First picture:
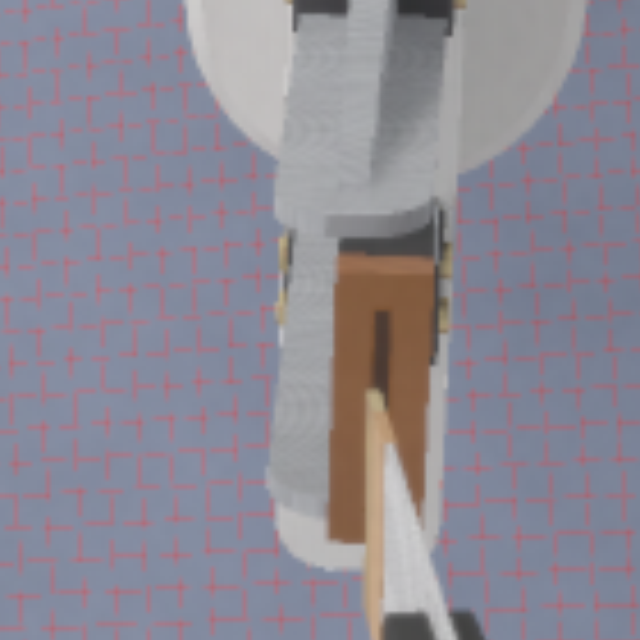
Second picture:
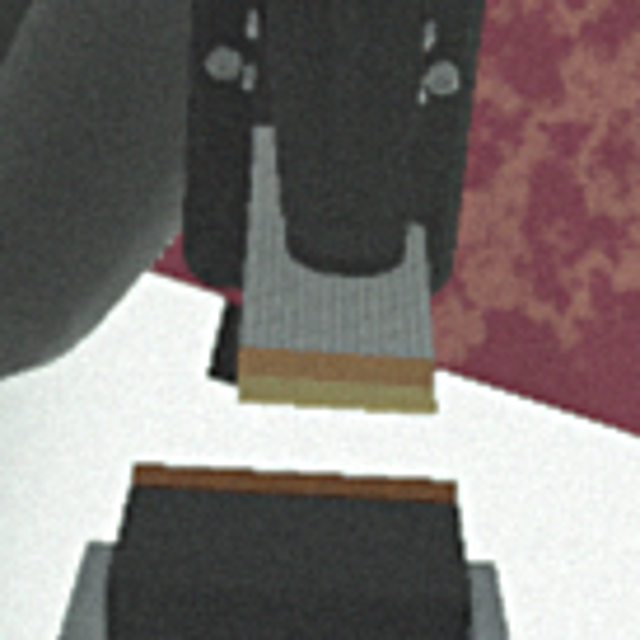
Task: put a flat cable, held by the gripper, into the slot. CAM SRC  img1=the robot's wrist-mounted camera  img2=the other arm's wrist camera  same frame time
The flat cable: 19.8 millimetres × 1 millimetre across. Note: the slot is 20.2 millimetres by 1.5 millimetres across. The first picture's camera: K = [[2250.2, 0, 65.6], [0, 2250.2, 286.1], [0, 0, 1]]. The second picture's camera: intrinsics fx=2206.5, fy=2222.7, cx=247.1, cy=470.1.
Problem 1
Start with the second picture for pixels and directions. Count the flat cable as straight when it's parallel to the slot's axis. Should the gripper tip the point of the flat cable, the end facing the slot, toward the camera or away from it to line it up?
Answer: Toward the camera
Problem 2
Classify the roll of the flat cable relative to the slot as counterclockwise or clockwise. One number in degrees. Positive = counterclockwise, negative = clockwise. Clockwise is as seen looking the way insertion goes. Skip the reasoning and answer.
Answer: 1.3
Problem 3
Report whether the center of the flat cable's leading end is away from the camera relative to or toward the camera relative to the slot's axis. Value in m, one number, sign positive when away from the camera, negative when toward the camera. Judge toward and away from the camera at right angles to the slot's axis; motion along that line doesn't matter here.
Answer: 0.0002
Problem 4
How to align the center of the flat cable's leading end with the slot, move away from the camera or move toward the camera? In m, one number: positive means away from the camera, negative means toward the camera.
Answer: -0.0002
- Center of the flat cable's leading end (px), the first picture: (371, 501)
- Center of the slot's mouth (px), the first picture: (379, 412)
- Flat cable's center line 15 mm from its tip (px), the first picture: (396, 588)
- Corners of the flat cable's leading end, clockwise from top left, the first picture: (366, 391), (379, 391), (376, 606), (363, 607)
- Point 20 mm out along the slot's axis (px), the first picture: (373, 503)
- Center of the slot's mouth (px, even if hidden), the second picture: (292, 518)
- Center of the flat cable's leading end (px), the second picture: (336, 406)
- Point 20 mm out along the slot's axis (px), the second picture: (297, 431)
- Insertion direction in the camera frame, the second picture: [-0.04, 0.38, -0.92]
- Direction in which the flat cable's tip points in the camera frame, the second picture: [-0.03, 0.52, -0.85]
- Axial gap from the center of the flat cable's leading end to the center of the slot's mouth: 0.0275 m
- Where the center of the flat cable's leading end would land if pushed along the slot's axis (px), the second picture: (336, 521)
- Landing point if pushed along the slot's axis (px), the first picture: (379, 375)
